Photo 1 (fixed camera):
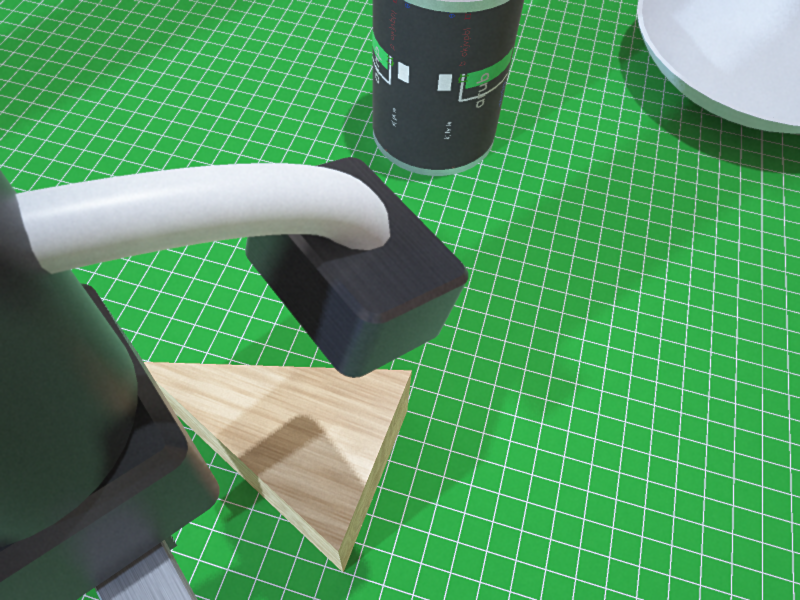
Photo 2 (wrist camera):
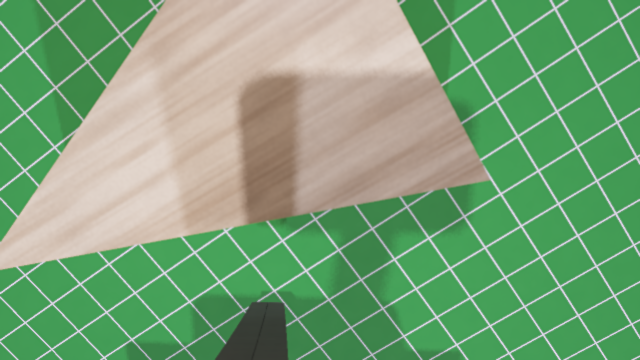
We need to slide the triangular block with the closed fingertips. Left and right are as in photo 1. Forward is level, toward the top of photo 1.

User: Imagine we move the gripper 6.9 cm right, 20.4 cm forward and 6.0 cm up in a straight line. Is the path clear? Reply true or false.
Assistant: false
